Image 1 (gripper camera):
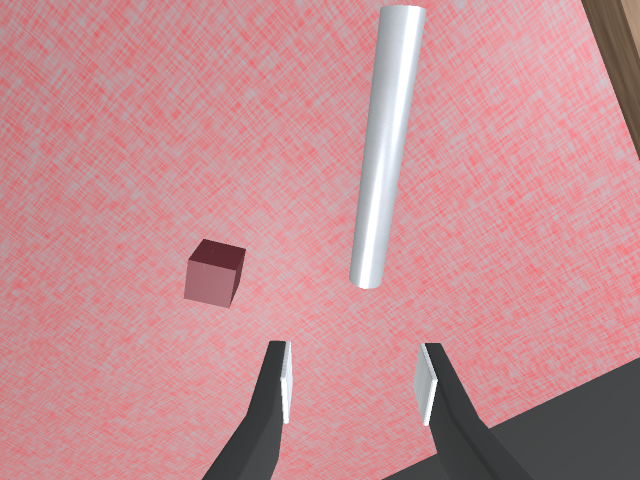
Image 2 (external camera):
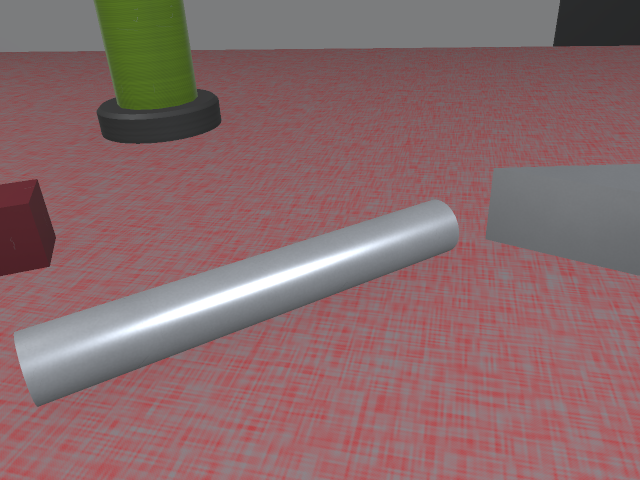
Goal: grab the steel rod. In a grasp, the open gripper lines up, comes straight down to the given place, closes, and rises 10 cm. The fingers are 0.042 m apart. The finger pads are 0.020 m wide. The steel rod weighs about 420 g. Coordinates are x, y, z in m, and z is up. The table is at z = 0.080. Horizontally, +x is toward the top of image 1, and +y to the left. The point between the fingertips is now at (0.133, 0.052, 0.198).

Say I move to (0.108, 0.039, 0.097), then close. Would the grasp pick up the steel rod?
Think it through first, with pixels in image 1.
Open fingertips: (327, 272) and (394, 272)
Their height above the table: 0.017 m
Way in: clear.
The fingers overlap it by 0.004 m from their tips.
They meet a corner or a slope.
That's too steep for friction to hold.
Answer: No

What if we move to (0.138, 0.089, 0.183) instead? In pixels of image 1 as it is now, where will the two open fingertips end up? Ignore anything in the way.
(197, 321) and (309, 323)

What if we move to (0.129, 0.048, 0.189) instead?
(305, 353) and (419, 354)

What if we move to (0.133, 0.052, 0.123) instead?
(304, 257) and (383, 257)

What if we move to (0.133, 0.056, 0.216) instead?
(271, 409) and (415, 411)

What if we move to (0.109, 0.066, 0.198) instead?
(255, 411) and (368, 413)

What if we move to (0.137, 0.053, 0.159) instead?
(297, 289) and (393, 290)

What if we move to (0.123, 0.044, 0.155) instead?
(319, 308) and (409, 309)
